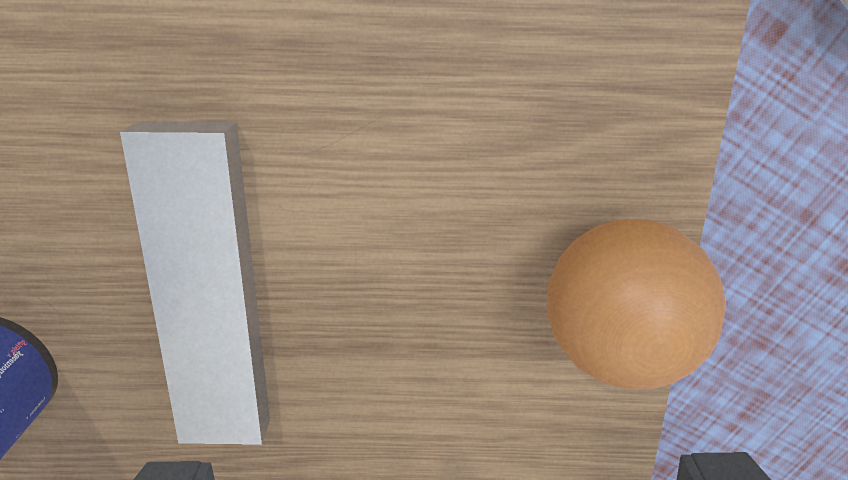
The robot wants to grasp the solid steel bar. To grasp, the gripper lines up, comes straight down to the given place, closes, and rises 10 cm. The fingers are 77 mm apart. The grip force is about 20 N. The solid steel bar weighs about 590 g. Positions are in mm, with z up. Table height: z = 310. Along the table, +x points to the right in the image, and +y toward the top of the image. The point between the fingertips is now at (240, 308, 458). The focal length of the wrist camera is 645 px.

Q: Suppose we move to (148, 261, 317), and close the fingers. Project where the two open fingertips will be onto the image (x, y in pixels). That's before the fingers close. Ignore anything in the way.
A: (109, 304) and (301, 300)

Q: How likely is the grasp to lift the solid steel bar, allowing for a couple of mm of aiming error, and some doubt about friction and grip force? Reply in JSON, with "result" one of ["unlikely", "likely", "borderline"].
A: {"result": "likely"}
